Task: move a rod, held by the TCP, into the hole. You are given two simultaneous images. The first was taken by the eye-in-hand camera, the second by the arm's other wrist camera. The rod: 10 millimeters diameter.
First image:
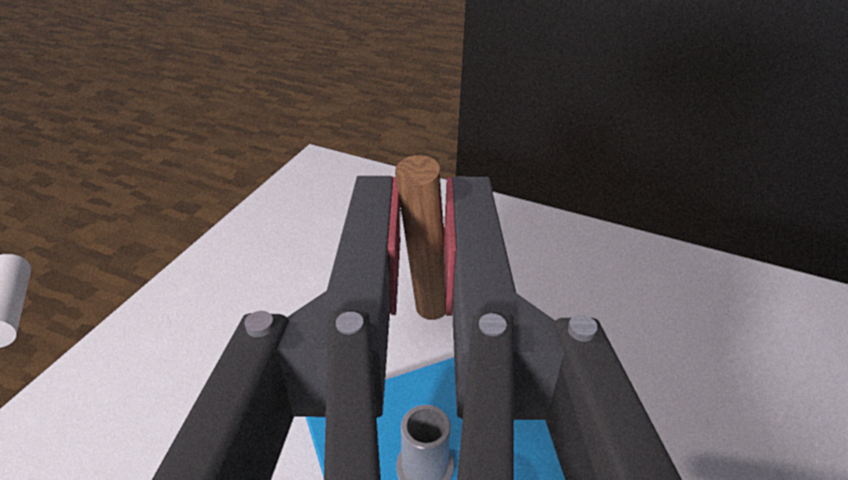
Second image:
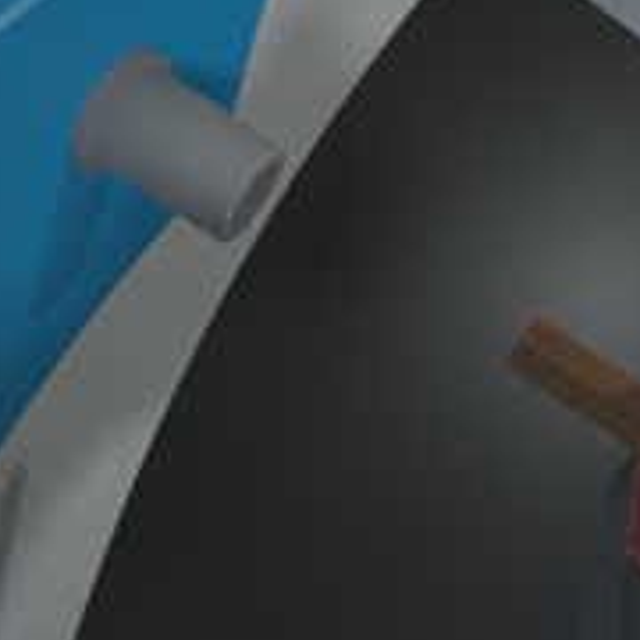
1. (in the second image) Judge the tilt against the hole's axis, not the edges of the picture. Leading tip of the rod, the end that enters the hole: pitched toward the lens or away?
Away

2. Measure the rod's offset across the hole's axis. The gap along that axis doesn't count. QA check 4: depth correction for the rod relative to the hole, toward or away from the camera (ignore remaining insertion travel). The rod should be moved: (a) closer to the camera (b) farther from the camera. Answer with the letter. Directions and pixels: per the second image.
a

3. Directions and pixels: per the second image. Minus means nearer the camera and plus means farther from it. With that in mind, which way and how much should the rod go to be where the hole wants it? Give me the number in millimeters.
-8.8 mm

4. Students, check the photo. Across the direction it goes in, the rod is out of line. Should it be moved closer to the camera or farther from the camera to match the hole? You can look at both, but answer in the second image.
Closer

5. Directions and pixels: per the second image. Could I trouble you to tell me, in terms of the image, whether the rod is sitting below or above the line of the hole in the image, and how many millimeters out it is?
Above, 4.0 mm

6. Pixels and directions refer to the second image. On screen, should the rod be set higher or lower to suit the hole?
lower

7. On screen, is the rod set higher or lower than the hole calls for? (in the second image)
higher
